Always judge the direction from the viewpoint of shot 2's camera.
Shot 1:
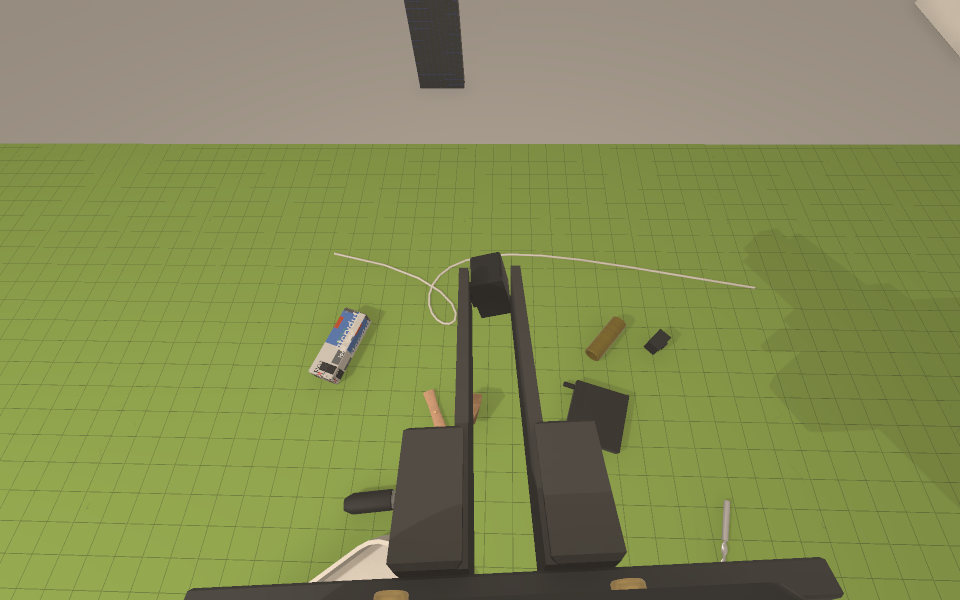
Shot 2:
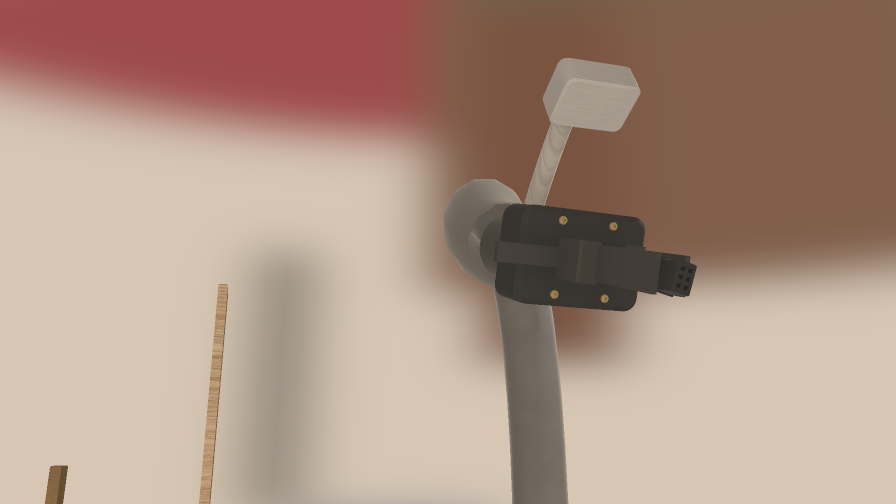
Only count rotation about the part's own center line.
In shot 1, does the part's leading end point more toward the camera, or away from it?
away
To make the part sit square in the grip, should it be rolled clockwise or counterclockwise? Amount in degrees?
counterclockwise, 12 degrees
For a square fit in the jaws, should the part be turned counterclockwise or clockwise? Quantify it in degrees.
counterclockwise, 12 degrees
